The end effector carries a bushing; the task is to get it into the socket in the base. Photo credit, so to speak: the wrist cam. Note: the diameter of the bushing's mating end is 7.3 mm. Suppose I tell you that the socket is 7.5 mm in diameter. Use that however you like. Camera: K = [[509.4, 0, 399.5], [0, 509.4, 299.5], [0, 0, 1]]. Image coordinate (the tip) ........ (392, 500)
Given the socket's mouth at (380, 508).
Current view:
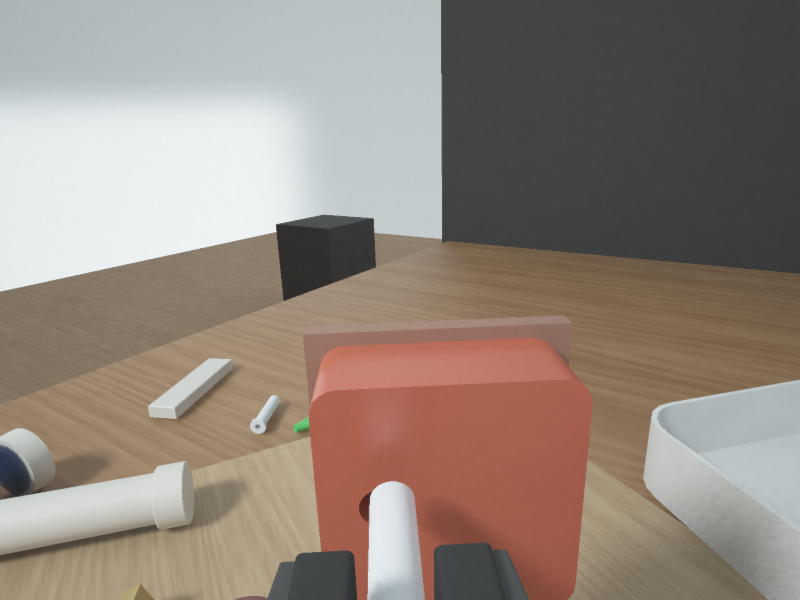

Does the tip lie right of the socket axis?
yes

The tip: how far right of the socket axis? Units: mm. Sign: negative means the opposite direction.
2.1

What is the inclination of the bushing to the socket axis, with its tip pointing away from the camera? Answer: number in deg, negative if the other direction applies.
0

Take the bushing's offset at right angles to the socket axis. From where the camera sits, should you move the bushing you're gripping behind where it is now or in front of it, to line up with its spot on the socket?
Behind

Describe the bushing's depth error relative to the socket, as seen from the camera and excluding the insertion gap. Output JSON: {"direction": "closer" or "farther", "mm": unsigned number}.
{"direction": "closer", "mm": 6.0}

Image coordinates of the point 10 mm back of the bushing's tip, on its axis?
(394, 547)

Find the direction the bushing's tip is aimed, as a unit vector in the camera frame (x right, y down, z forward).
[-0.04, -0.30, 0.95]

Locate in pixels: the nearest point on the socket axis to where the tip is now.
(380, 531)

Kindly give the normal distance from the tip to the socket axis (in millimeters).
6.3
